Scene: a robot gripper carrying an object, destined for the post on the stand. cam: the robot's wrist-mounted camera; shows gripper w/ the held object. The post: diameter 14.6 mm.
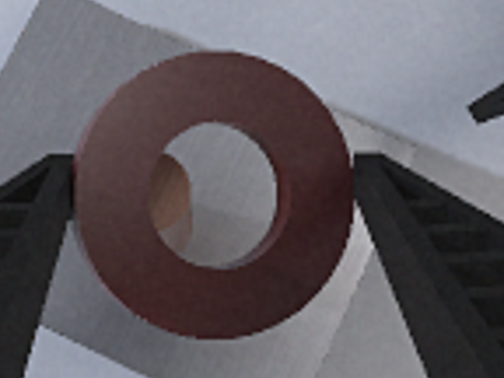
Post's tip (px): (148, 190)
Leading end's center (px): (209, 195)
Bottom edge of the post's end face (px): (147, 232)
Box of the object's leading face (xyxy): [68, 55, 339, 335]
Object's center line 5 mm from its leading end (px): (219, 195)
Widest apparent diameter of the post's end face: 85 px
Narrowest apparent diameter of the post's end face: 83 px
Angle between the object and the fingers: 24 degrees
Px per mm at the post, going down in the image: 5.7
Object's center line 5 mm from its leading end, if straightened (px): (209, 190)
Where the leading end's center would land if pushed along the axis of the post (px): (207, 209)
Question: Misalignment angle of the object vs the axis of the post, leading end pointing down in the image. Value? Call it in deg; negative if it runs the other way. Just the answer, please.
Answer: -8
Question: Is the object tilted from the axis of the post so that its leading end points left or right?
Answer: Left
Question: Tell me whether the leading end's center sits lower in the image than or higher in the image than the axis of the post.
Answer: Lower
